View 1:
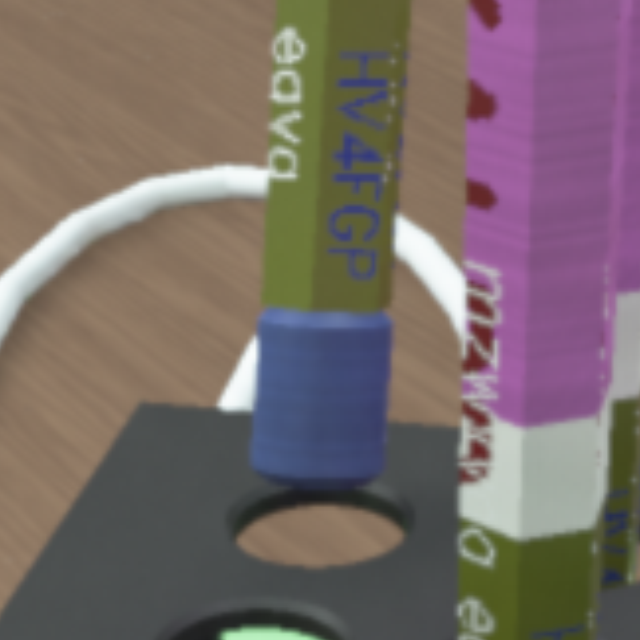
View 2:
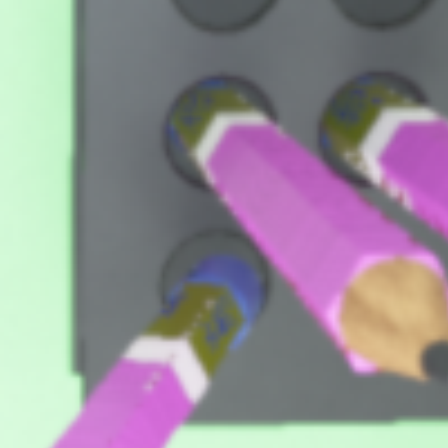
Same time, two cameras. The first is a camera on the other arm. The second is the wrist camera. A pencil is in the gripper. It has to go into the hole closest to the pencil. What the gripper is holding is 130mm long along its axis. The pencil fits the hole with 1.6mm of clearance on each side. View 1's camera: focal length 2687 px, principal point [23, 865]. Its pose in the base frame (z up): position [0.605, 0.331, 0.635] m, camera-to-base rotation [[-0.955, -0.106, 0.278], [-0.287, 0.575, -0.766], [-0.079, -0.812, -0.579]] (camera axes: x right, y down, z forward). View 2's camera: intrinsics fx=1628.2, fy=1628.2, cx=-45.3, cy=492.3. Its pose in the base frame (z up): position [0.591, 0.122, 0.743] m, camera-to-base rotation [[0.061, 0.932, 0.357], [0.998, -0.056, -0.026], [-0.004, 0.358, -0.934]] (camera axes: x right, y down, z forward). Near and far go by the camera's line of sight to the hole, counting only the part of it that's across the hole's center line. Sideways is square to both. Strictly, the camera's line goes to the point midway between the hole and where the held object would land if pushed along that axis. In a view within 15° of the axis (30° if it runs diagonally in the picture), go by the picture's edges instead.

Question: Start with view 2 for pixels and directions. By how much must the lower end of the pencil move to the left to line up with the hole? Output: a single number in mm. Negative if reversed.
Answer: 0

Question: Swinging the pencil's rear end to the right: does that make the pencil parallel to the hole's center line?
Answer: Yes

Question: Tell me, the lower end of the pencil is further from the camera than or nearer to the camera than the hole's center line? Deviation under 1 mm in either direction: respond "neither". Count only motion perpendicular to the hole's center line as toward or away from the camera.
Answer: neither

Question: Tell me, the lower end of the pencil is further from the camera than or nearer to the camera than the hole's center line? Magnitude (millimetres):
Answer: 0 mm
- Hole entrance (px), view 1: [319, 519]
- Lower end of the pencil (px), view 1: [316, 480]
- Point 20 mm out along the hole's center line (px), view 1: [315, 273]
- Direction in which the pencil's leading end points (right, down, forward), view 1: [-0.02, 0.95, 0.31]
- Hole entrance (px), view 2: [215, 285]
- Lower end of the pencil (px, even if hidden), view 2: [223, 292]
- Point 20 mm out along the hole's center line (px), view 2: [240, 325]
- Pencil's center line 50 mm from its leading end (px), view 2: [137, 412]
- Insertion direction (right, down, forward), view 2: [0.00, -0.36, 0.93]
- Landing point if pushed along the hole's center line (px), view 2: [219, 285]
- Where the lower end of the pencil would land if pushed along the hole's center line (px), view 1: [317, 522]

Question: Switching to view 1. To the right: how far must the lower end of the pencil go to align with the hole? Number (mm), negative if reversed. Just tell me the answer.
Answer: 0

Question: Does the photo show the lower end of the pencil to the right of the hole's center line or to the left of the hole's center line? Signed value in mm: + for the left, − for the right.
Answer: 0
